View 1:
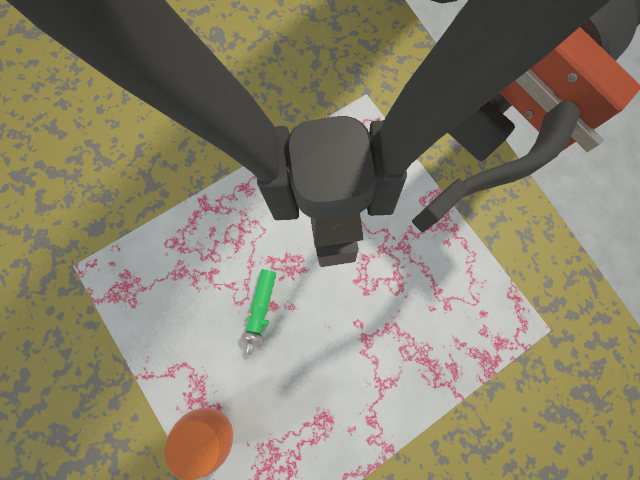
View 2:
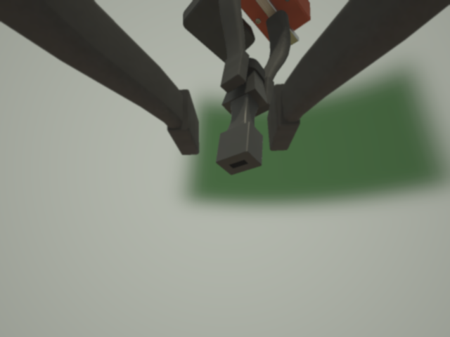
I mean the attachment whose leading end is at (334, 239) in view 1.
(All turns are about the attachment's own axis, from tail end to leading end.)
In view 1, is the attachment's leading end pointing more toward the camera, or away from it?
Away
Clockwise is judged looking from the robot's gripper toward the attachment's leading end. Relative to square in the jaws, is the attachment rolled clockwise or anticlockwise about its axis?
Anticlockwise
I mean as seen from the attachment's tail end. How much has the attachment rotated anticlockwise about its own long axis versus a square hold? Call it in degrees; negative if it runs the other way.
6
